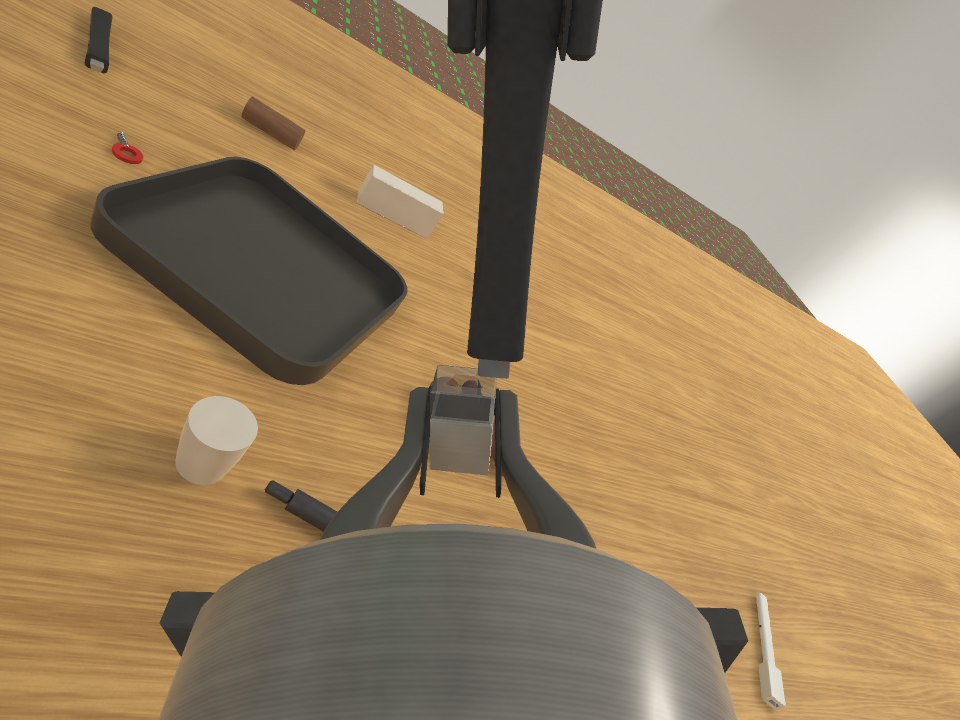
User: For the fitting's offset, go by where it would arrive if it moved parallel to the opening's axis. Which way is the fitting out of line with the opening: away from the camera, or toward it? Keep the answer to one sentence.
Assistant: It is out of line away from the camera.
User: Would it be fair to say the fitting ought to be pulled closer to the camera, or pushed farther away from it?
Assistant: pulled
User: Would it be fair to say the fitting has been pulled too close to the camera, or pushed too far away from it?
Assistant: pushed
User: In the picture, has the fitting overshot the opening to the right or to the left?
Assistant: It has overshot to the right.
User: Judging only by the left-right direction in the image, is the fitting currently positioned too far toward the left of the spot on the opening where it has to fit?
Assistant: No
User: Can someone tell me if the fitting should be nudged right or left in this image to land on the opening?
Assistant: It should be nudged left.
